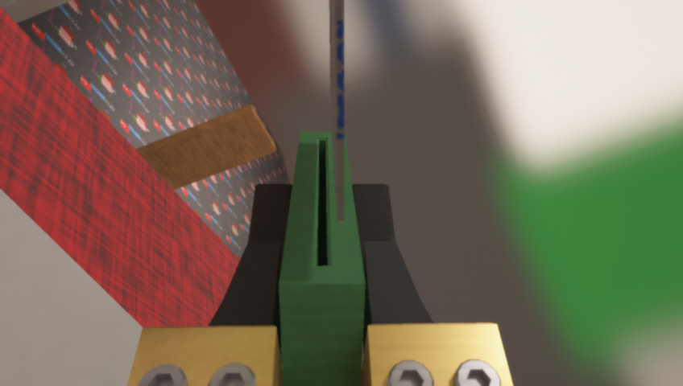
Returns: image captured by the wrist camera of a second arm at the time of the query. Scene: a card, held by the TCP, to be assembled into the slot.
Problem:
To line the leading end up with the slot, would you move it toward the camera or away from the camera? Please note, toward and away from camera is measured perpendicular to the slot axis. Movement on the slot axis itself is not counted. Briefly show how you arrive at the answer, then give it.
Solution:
Leading end at x=335, y=155, slot at x=322, y=183
Gap along the axis ≈ 7.0 mm
Pushed straight in, it lands at x=335, y=192
Its miss has a component of 8.7 px toward the camera
Scale that way ≈ 2.22 px/mm
Offset = 8.7 / 2.22 = 3.9 mm
Answer: away
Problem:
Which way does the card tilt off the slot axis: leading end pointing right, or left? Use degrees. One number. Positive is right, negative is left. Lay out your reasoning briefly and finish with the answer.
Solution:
Leading end at x=335, y=155
20 mm back along its center line: x=334, y=33
If it were straight, that would be at x=336, y=33
The difference has a component of 2.4 px left
At about 6.43 px/mm, that's 2.4 / 6.43 = 0.4 mm
Its back end leans asin(0.4 / 20) = 1° that way, so its leading end points right
Answer: 1
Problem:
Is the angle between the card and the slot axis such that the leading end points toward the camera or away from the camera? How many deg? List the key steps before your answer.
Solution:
If it were straight, the card would be seen about 70° from end-on
It's seen about 72° from end-on
Its back end leans 72 - 70 = 2° away from the camera, so its leading end points toward the camera
Answer: 2 deg toward
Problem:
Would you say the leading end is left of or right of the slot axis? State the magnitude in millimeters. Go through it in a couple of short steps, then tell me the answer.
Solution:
Leading end at x=335, y=155, slot at x=322, y=183
Gap along the axis ≈ 7.0 mm
Pushed straight in, it lands at x=335, y=192
Its miss has a component of 12.7 px right
Scale that way ≈ 5.54 px/mm
Offset = 12.7 / 5.54 = 2.3 mm
Answer: 2.3 mm right
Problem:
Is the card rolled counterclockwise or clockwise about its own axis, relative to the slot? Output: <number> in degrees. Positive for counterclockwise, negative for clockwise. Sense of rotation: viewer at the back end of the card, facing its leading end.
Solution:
0
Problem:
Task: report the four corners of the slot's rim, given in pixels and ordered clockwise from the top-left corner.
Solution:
x=319, y=139, x=325, y=139, x=327, y=260, x=316, y=260
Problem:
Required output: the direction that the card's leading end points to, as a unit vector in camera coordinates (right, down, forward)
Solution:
[0.00, 0.93, 0.37]
